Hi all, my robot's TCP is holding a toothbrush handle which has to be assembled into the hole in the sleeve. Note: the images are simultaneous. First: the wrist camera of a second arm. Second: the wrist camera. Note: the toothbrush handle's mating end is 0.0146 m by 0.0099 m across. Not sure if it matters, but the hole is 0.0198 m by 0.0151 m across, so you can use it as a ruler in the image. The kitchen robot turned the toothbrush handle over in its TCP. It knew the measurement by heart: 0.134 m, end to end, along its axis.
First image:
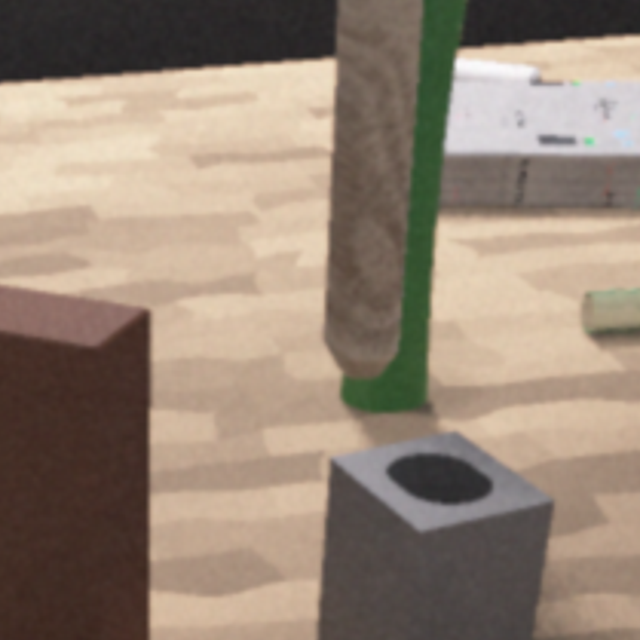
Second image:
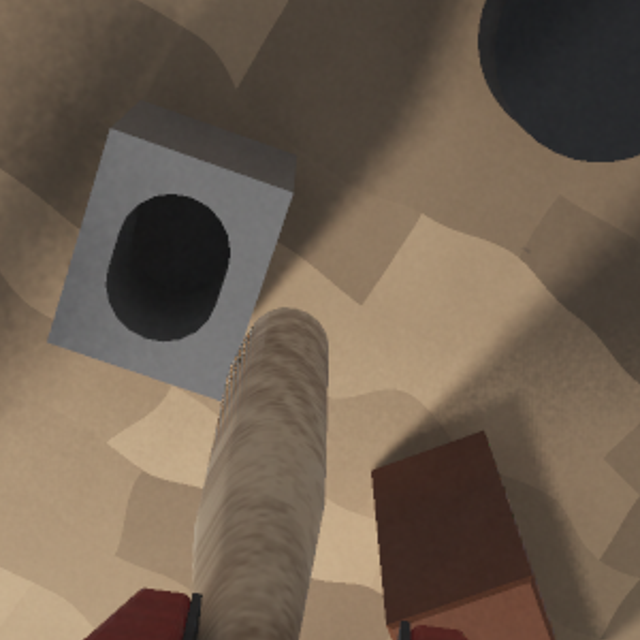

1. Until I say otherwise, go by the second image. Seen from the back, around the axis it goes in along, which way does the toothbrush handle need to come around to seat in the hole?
Counterclockwise
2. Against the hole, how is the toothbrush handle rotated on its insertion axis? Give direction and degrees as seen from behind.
Clockwise 10°
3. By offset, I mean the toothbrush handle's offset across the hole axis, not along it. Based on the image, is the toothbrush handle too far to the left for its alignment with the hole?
No
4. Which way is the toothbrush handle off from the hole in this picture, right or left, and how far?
Right, 15 mm
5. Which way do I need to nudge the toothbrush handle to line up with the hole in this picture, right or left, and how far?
Left, 15 mm
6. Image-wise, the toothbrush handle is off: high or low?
Low
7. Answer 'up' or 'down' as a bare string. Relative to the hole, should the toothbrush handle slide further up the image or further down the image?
up
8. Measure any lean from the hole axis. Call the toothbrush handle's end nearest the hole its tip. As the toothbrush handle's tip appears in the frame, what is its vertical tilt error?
Tip tilted up
